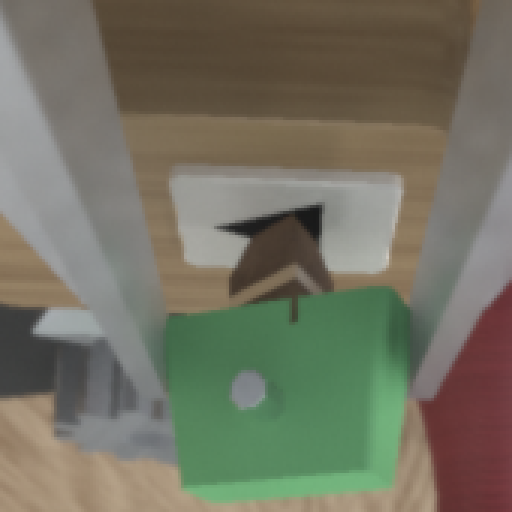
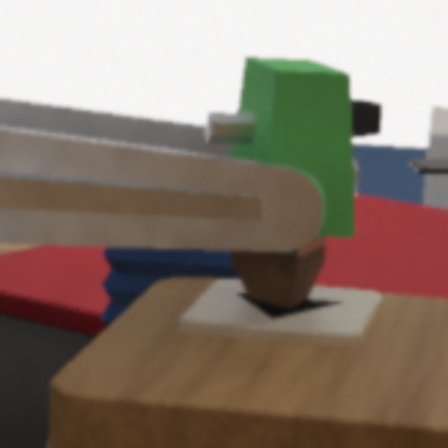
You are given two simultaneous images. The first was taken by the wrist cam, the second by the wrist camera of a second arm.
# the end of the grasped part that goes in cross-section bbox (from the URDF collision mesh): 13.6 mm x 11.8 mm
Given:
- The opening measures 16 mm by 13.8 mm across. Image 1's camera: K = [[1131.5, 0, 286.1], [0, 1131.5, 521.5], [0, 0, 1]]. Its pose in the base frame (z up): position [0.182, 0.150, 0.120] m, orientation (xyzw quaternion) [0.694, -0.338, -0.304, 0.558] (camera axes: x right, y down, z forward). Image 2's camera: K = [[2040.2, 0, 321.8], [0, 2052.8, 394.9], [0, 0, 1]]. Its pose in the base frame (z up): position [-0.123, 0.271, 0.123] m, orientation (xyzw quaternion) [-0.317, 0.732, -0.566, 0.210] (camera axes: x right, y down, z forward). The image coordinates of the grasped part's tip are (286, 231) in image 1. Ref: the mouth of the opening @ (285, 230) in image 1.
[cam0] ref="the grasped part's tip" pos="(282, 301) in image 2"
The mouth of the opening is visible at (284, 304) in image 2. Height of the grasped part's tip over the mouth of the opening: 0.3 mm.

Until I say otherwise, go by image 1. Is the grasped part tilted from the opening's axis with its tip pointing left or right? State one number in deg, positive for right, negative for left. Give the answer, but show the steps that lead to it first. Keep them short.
Tip at (286, 231)
30 mm back along its center line: (286, 465)
If it were straight, that would be at (275, 465)
The difference has a component of 11.3 px right
At about 8.34 px/mm, that's 11.3 / 8.34 = 1.4 mm
Its back end leans asin(1.4 / 30) = 3° that way, so its tip points left
Final answer: -3
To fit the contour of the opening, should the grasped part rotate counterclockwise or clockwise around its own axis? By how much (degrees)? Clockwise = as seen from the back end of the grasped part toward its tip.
Clockwise, 22°
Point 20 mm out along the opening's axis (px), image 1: (277, 383)
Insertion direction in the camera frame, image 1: [0.05, -0.98, 0.19]
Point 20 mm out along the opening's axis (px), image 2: (291, 161)
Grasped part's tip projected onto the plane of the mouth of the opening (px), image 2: (281, 304)
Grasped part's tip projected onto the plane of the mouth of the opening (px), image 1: (286, 229)
